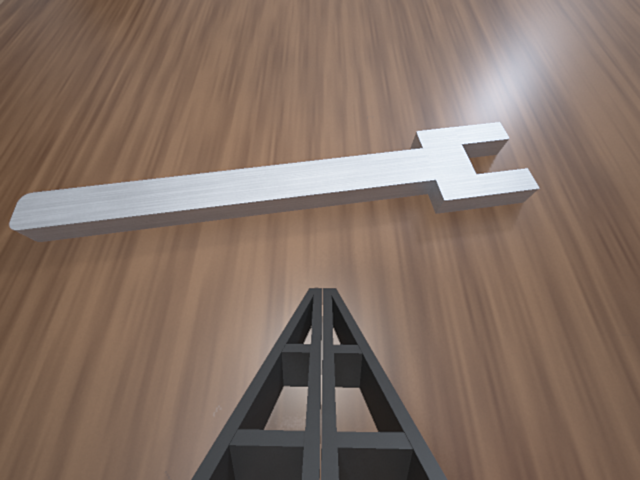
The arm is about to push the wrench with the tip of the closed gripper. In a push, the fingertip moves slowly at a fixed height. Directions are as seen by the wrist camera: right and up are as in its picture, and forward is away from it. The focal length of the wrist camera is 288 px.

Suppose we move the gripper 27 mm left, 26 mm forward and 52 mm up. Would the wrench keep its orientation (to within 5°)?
No

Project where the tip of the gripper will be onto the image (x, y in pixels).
(252, 156)

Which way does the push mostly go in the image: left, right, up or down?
up

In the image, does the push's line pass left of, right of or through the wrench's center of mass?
Left of it
